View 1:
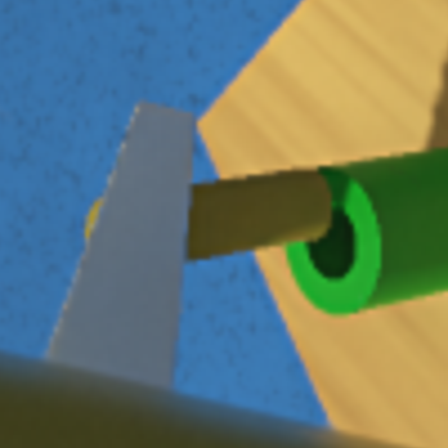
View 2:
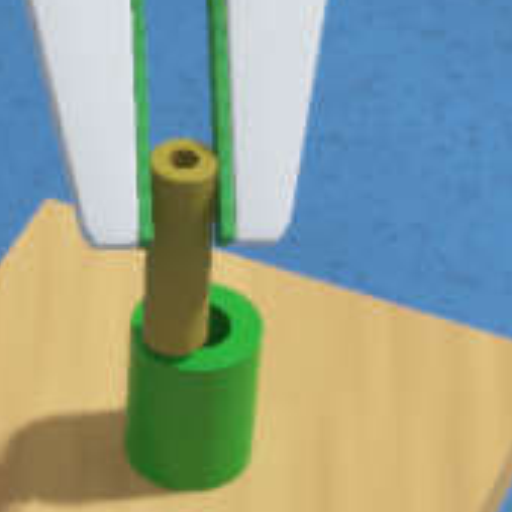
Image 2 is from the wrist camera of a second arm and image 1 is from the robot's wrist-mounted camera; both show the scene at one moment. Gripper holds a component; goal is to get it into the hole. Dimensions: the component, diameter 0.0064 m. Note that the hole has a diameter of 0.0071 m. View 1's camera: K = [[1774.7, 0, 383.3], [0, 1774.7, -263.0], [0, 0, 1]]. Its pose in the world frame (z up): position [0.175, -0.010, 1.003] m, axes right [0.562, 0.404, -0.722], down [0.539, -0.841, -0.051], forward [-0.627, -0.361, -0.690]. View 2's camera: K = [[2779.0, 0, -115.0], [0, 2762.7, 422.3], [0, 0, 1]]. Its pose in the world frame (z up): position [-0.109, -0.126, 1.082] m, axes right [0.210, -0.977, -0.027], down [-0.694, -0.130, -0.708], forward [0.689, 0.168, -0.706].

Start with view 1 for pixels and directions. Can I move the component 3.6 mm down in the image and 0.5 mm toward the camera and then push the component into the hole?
Yes. It's already straight, so go ahead.

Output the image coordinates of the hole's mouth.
(330, 240)

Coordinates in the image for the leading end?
(308, 203)

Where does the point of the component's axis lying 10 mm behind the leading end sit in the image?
(223, 217)

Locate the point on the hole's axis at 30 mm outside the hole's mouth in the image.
(50, 294)

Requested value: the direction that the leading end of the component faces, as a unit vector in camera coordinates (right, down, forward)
[0.72, 0.06, 0.69]

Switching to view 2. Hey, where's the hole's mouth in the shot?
(196, 324)

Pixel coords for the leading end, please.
(174, 332)

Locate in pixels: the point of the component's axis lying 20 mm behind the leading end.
(182, 177)

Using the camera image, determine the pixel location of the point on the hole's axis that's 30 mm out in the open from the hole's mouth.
(213, 87)

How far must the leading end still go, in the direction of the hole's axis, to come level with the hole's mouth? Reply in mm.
1.4 mm

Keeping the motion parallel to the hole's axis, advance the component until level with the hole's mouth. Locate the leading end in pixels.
(173, 343)

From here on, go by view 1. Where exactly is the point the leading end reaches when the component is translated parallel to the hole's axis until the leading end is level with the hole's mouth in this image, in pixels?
(320, 201)

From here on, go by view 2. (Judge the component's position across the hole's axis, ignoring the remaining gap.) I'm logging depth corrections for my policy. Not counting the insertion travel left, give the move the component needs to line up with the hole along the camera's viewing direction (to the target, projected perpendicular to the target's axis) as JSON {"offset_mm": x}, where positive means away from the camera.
{"offset_mm": 2.9}

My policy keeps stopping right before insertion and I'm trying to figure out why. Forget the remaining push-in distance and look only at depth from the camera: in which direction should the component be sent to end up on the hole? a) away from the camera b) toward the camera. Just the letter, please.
a
